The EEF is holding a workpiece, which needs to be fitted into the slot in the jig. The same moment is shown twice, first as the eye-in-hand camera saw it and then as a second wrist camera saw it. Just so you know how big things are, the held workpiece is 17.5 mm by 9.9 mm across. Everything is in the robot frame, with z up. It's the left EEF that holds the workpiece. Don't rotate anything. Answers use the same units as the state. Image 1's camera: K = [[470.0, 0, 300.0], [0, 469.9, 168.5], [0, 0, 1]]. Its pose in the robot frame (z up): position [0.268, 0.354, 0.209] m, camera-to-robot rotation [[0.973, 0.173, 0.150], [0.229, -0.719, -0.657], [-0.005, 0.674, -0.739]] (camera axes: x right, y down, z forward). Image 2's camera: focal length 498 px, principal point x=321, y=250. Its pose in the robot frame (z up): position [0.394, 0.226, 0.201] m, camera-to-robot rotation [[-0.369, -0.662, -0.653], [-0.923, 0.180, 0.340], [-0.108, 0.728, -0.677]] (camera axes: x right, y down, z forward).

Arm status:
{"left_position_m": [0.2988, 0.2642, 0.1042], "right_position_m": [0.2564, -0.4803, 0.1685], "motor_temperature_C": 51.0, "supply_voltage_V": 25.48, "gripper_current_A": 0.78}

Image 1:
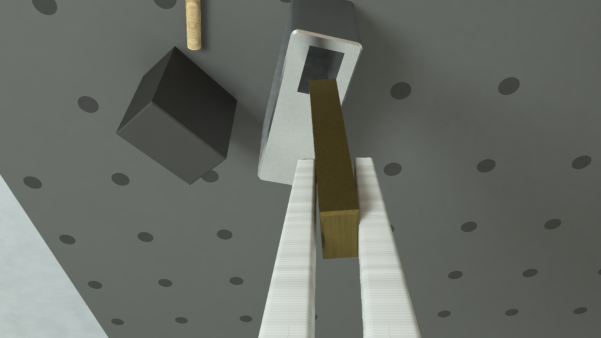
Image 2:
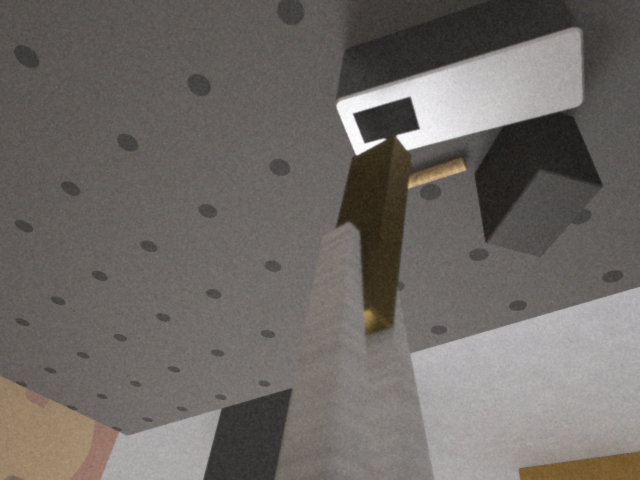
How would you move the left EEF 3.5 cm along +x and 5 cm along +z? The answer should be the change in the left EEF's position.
[0.0350, 0.0000, 0.0500]
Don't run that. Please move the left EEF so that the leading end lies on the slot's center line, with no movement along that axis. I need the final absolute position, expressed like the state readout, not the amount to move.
[0.2984, 0.2631, 0.1042]
